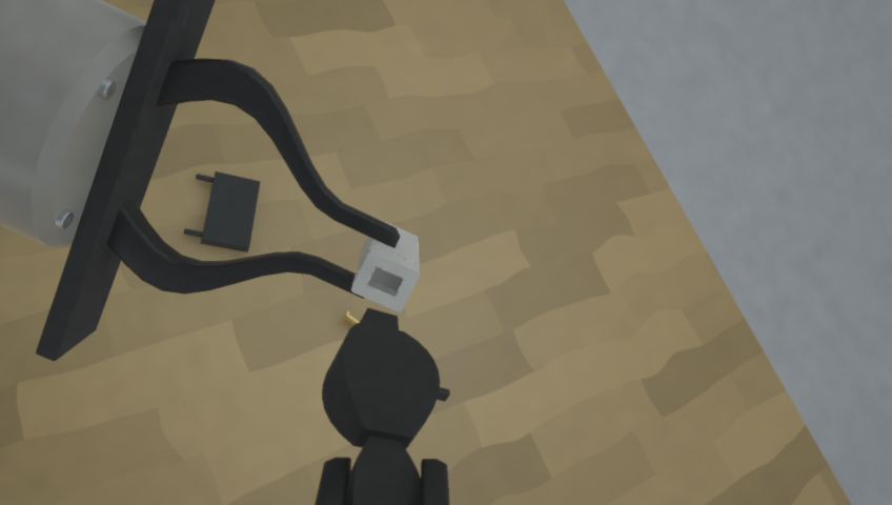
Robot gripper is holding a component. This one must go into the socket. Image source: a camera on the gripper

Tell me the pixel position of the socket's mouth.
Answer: (385,282)

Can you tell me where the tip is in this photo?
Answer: (378,319)

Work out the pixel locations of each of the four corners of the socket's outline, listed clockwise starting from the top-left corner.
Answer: (376,267), (403,279), (394,297), (367,285)

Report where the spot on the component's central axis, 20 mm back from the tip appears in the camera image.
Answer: (380,385)

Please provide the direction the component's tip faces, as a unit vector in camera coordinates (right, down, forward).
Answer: [-0.10, -0.61, 0.78]

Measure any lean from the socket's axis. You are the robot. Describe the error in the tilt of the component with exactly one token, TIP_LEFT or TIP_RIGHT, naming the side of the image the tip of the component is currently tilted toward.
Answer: TIP_LEFT

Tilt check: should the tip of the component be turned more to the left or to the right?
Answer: right

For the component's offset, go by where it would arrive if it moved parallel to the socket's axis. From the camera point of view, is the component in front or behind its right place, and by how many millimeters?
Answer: Behind, 2.0 mm

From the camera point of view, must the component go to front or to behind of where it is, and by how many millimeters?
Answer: To front, 2.0 mm

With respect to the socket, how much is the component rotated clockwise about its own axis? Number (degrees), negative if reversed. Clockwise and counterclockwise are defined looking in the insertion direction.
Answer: -2

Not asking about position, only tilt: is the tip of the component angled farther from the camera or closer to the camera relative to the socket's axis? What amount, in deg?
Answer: 20° closer

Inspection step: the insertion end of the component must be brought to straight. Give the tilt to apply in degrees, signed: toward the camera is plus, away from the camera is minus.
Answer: -20°

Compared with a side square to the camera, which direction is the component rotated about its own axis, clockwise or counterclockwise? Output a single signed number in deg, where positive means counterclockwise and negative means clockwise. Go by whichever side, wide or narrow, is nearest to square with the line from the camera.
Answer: -24

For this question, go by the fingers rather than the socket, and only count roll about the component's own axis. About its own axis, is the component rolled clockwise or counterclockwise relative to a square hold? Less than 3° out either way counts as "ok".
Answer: clockwise

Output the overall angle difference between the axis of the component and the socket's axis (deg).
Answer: 21
